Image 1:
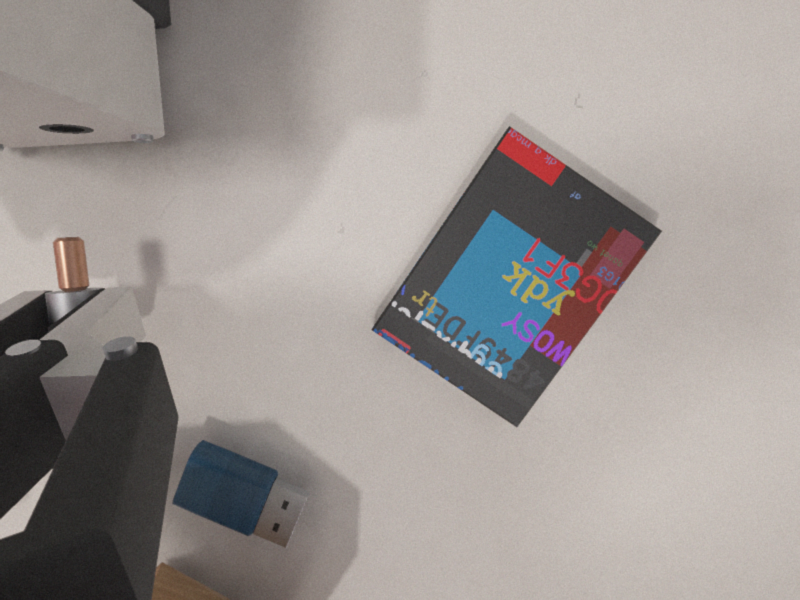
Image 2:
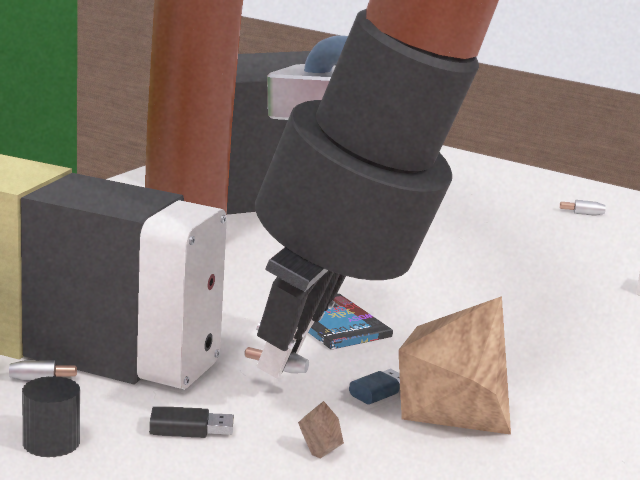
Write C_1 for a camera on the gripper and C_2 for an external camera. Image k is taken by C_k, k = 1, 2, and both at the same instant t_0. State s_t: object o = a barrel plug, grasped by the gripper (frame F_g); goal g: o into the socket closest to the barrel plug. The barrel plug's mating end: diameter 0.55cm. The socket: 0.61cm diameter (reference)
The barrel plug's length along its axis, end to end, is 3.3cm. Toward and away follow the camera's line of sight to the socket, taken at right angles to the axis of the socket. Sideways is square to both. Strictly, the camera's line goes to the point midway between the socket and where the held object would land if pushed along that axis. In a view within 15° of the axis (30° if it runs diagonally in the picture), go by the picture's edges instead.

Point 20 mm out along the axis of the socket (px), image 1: [78, 228]
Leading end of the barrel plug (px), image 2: [245, 351]
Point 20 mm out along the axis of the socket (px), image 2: [244, 350]

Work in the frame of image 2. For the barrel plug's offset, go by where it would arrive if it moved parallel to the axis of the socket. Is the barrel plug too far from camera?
No
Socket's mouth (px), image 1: [67, 129]
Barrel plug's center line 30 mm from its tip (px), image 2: [301, 365]

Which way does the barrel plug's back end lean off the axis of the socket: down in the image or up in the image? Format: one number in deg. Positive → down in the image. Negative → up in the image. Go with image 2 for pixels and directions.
0

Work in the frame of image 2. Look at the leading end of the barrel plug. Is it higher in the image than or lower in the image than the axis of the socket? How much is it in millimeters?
Lower, 0.3 mm
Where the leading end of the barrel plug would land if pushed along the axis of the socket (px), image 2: [206, 342]
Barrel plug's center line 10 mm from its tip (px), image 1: [74, 285]
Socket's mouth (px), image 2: [208, 342]
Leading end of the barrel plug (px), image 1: [68, 237]
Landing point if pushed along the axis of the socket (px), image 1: [55, 128]
